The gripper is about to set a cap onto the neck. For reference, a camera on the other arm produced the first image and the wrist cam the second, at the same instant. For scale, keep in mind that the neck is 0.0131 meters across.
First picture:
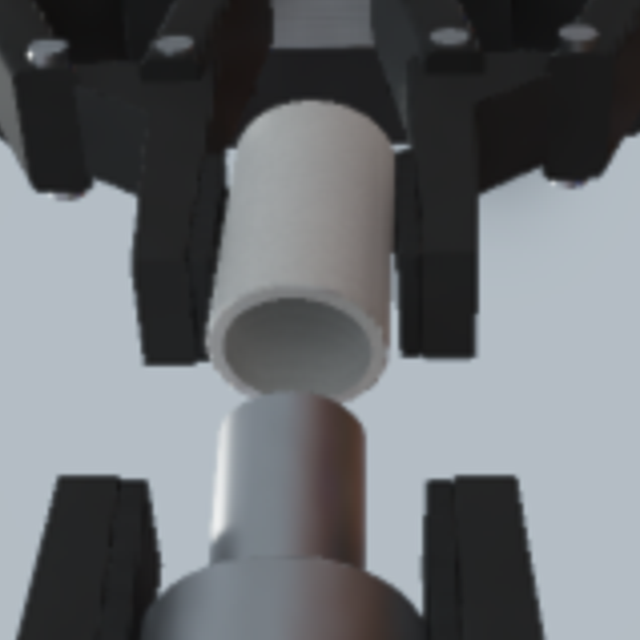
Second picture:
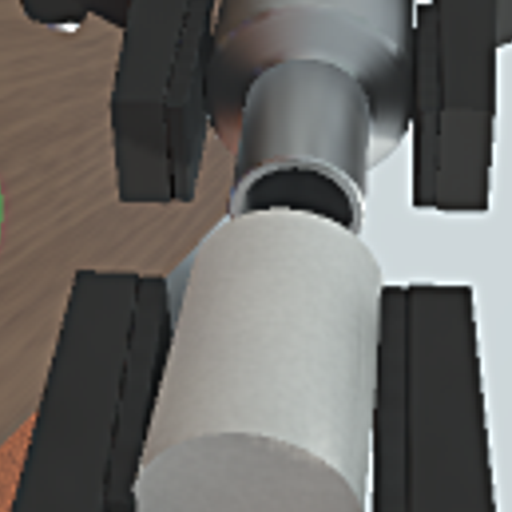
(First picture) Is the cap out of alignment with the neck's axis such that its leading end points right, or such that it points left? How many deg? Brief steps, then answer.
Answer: Leading end at [297, 351]
20 mm back along its center line: [311, 211]
If it were straight, that would be at [302, 211]
The difference has a component of 8.7 px right
At about 9.68 px/mm, that's 8.7 / 9.68 = 0.9 mm
Its rear end leans asin(0.9 / 20) = 3° that way, so its leading end points left
Answer: Left, 3°
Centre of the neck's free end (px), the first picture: [292, 438]
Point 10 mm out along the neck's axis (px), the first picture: [296, 357]
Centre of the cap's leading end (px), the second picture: [288, 285]
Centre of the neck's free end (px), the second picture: [296, 214]
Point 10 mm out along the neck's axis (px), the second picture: [289, 279]
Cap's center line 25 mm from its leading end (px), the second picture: [250, 494]
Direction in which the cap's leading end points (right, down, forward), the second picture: [0.08, -0.58, 0.81]
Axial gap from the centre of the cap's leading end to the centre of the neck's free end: 10.7 mm
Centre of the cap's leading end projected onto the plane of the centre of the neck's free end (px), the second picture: [295, 214]
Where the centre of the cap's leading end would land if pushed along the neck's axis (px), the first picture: [293, 438]
